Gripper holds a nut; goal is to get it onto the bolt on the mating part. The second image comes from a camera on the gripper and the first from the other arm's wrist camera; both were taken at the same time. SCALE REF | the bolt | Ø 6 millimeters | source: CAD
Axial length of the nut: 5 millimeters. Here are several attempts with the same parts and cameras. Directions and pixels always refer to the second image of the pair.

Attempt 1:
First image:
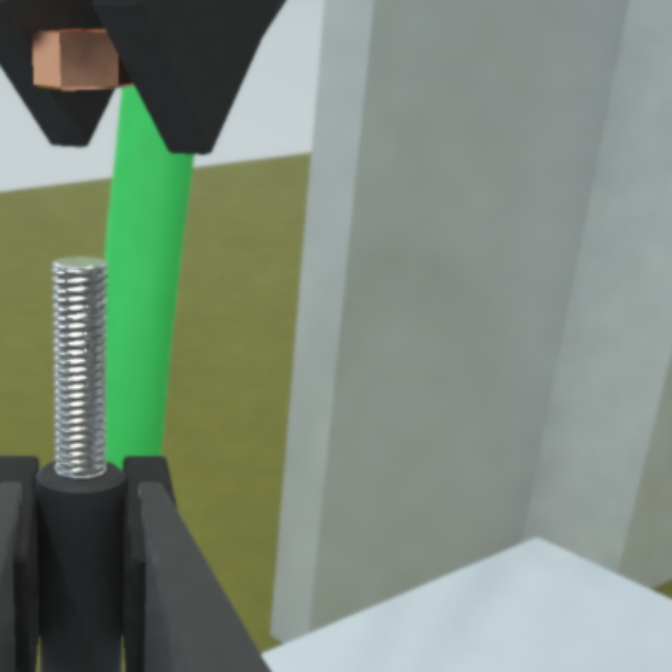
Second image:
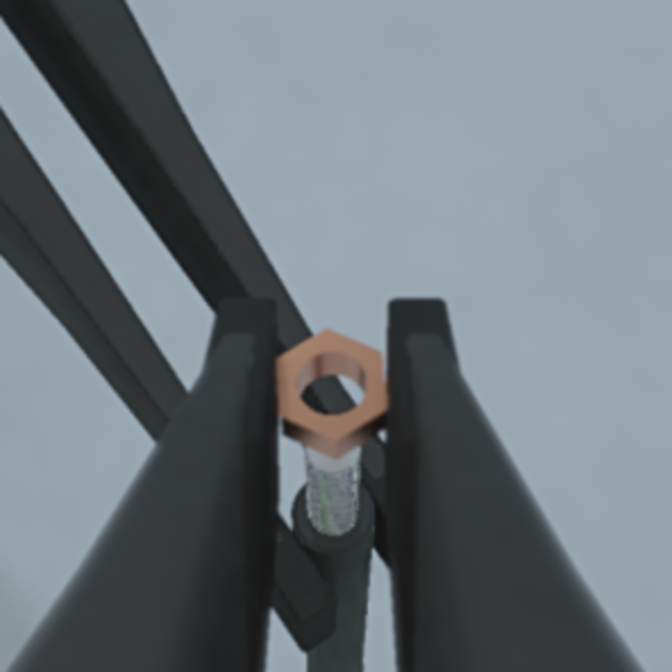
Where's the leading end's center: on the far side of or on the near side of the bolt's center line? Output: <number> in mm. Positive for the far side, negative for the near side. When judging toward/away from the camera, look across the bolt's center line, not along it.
-1.8
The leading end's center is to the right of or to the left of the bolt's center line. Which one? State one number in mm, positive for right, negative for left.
+0.1
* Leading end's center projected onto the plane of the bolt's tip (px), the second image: (332, 464)
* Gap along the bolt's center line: 17.2 mm

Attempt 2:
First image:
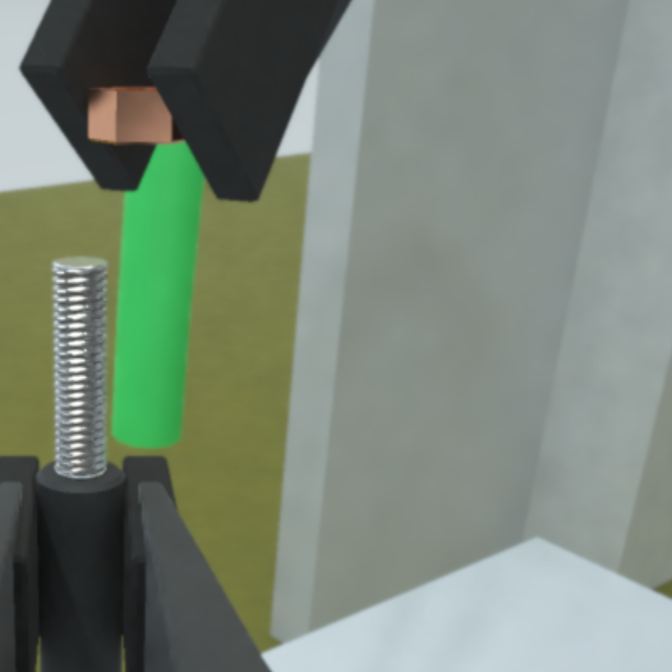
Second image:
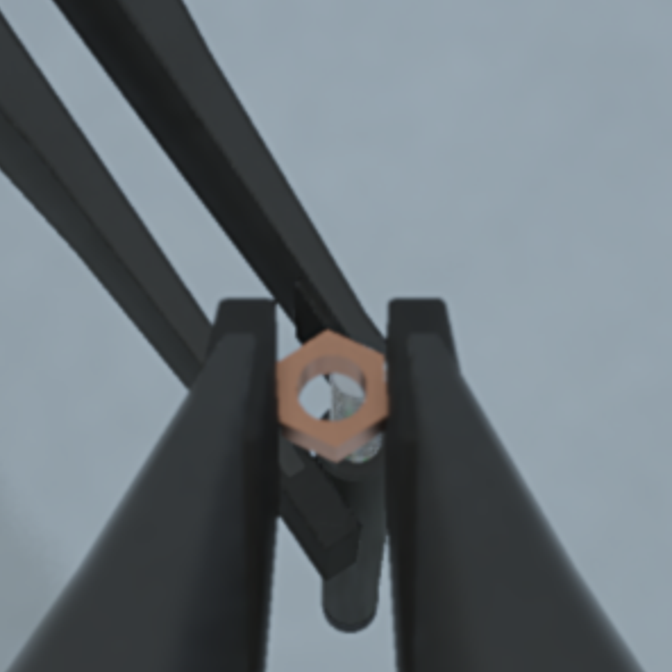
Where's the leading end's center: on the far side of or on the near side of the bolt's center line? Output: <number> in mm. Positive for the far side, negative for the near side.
-7.5
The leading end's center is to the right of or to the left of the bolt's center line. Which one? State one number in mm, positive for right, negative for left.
-2.5
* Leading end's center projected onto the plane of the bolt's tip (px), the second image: (332, 441)
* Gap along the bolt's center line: 11.7 mm

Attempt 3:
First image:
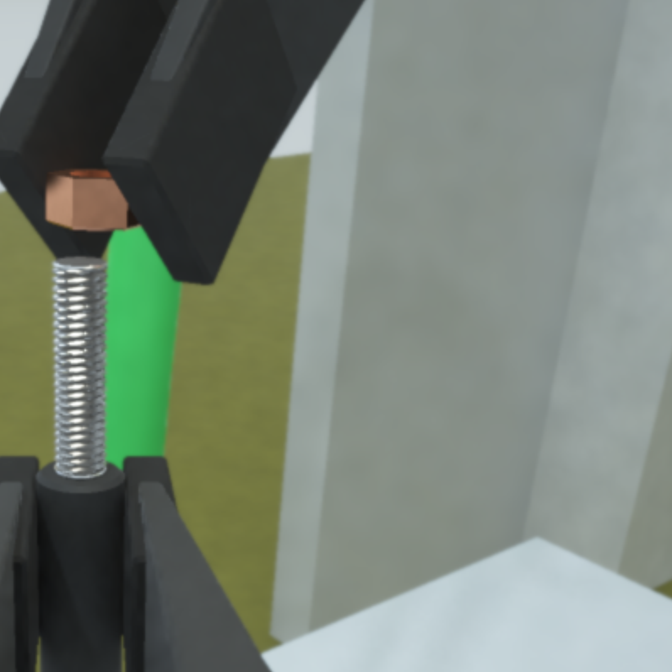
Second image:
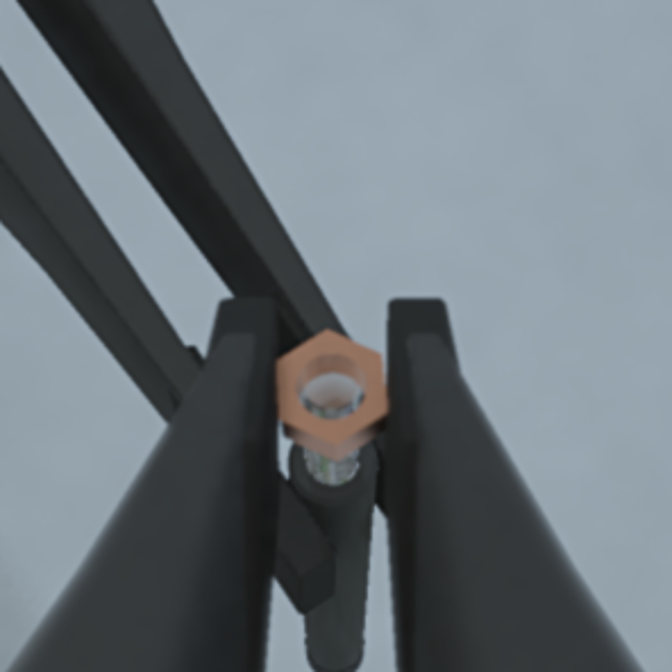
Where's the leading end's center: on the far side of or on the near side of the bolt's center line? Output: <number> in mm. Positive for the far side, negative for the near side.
-3.7
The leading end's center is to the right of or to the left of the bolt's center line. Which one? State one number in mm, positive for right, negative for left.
+0.1
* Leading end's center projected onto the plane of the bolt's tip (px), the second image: (332, 418)
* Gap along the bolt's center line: 3.4 mm

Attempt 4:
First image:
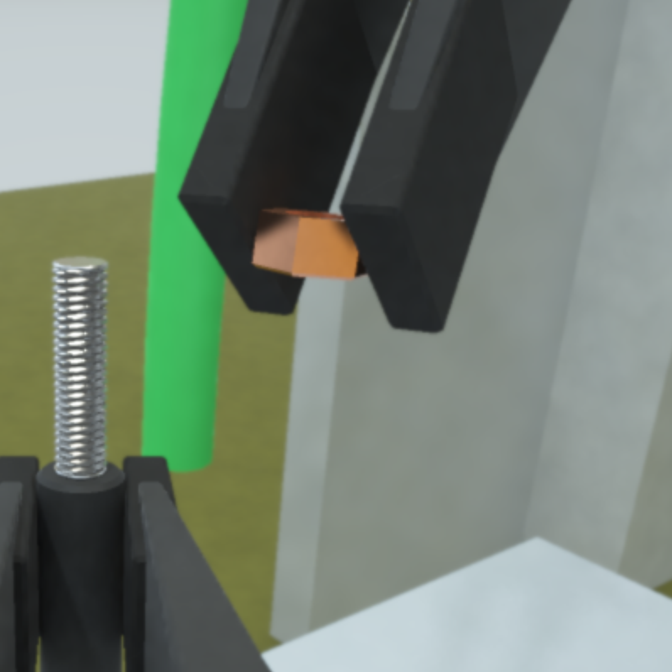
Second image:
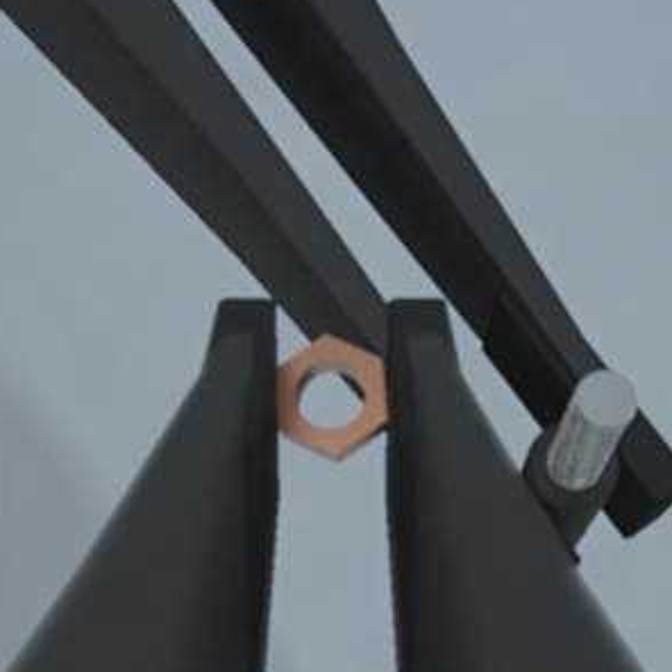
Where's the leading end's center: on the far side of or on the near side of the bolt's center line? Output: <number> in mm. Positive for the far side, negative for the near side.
-6.8
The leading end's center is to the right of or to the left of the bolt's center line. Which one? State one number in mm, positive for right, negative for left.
-24.5
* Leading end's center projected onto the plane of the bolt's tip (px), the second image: (334, 410)
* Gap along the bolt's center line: 1.6 mm
